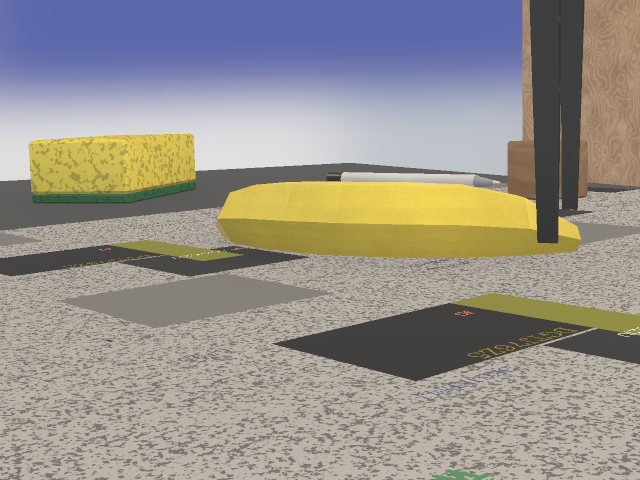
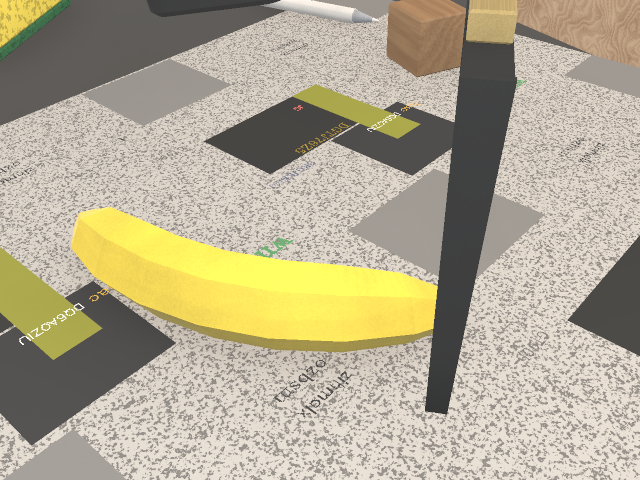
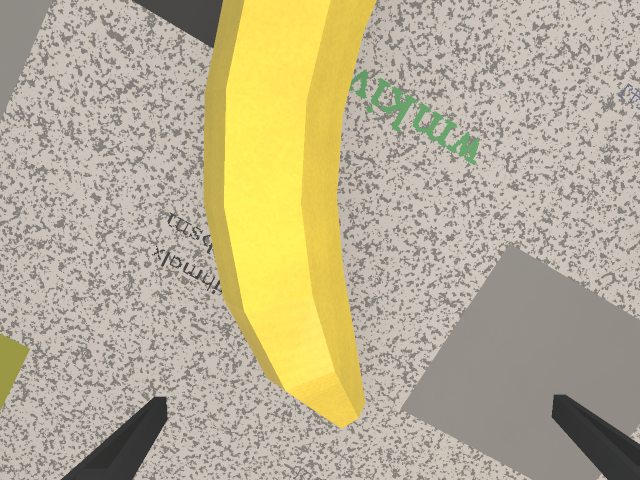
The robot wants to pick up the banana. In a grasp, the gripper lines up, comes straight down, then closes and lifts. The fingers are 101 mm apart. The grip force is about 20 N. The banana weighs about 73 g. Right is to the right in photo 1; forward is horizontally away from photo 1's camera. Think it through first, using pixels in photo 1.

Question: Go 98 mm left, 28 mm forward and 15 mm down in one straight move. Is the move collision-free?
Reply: Path of the gripper's tip: [560, 223] to [304, 259]
Height above the table: 10 mm to -6 mm
After 66 mm, a finger hits the table at [413, 230].
Answer: No
